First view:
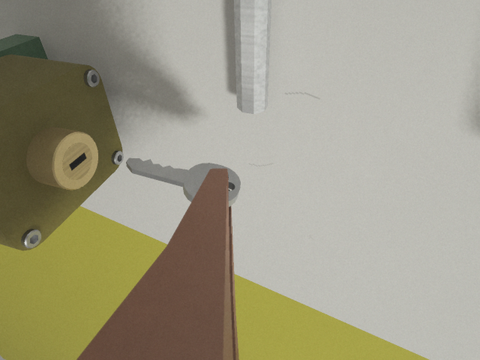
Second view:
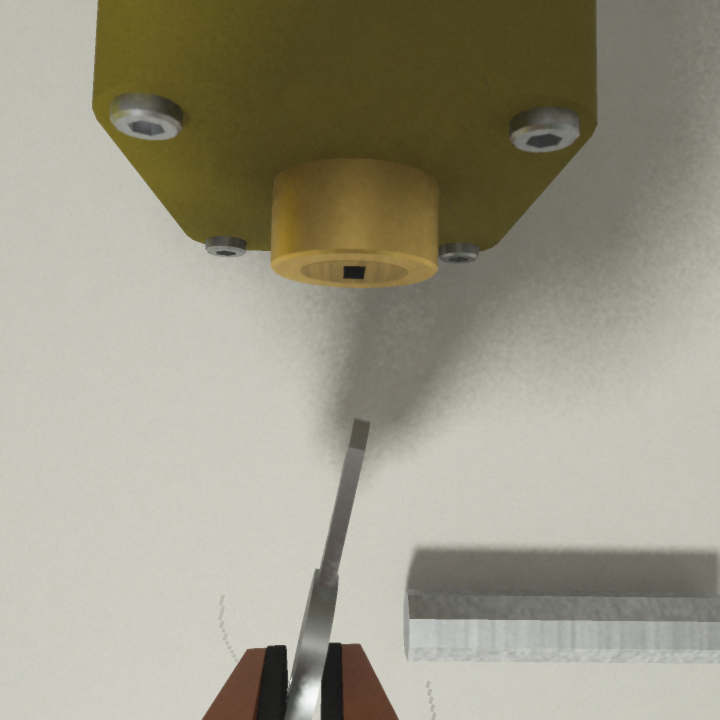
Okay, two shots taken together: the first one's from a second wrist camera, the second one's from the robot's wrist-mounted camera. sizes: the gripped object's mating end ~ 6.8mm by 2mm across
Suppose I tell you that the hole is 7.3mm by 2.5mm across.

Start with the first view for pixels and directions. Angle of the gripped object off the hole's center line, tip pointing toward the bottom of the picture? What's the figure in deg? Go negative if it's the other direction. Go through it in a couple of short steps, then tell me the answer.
Tip at [127, 162]
30 mm back along its center line: [216, 186]
If it were straight, that would be at [212, 180]
The difference has a component of 4.8 px toward the bottom of the picture
At about 3.16 px/mm, that's 4.8 / 3.16 = 1.5 mm
Its back end leans asin(1.5 / 30) = 3° that way, so its tip points toward the top of the picture
So: -3

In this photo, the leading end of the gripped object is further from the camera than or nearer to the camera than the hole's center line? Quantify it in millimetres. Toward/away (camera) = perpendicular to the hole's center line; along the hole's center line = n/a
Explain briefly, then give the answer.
The first view: tip at [127, 162], hole at [78, 161]
The second view: tip at [362, 420], hole at [354, 272]
Let g be the gap along the axis, d the offset away from the first view's camera, and s the offset downward in the first view
s ≈ -3.2 mm
In the first view it looks 13.9 mm out along the axis: 0.75 g + 0.66 d + 0.01 s = 13.9
In the second view it looks 1.4 mm across the axis (right is positive): -0.71 d - 0.7 s = 1.4
Solving: g = 17.5 mm, d = 1.2 mm
So: Further, 1.2 mm

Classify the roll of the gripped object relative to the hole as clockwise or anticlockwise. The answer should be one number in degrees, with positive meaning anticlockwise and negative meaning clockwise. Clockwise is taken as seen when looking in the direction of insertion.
0

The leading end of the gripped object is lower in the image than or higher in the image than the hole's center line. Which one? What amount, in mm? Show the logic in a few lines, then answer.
Tip at [127, 162], hole at [78, 161]
Gap along the axis ≈ 17.4 mm
Pushed straight in, it lands at [83, 152]
Its miss has a component of 9.7 px toward the top of the picture
Scale that way ≈ 2.97 px/mm
Offset = 9.7 / 2.97 = 3.3 mm
So: Higher, 3.3 mm

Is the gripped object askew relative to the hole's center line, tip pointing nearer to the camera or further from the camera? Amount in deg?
Nearer, 13 degrees

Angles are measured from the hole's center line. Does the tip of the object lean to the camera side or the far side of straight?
It leans to the camera side, by 13°.
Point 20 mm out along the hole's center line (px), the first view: [130, 172]
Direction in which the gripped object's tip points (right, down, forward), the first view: [-0.96, -0.26, 0.00]
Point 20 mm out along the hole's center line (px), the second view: [350, 442]
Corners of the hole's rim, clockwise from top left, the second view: [343, 265], [366, 265], [363, 279], [343, 278]
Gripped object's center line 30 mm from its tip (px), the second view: [308, 659]
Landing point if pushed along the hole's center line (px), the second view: [365, 278]

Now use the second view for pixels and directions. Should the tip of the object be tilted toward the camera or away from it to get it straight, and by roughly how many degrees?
Away from the camera, 7°

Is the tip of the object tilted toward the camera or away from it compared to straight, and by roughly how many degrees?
Toward the camera, 7°
